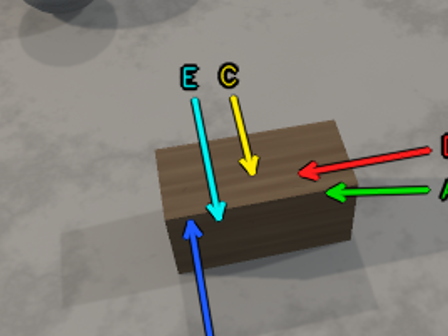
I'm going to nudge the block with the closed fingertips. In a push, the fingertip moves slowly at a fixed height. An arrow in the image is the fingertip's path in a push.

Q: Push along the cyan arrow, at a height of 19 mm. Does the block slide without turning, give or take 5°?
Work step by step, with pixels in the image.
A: The push goes from (194, 100) to (218, 218).
In the image, it goes mostly down.
The center of mass is at (256, 196). Projected to the push's height, it's at (255, 184).
The push's line passes left of the center of mass.
Pushing down, left of the center of mass, turns it counterclockwise.
Answer: No
